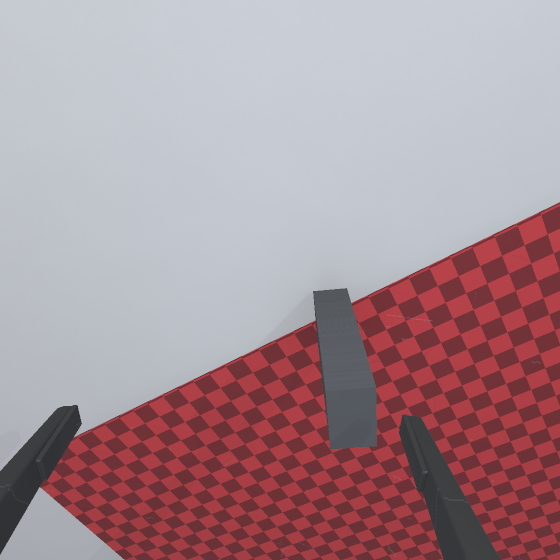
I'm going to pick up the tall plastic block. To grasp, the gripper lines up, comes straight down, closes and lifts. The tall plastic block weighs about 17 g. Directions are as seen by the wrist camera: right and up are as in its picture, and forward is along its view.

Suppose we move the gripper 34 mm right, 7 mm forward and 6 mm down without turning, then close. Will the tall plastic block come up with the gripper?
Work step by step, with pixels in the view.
Open fingertips: (215, 425) and (516, 434)
Their height above the table: 67 mm
Way in: clear.
Between the pads: nothing. They close 5 mm short of it.
Answer: No.

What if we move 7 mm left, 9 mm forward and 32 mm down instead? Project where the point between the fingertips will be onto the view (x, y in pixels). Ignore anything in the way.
(217, 520)

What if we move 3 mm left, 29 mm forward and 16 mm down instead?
(238, 437)

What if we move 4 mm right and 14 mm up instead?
(257, 364)

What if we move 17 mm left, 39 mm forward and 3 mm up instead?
(200, 372)

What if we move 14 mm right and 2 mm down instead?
(294, 427)

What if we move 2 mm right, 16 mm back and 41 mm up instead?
(242, 256)

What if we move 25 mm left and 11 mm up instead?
(141, 374)
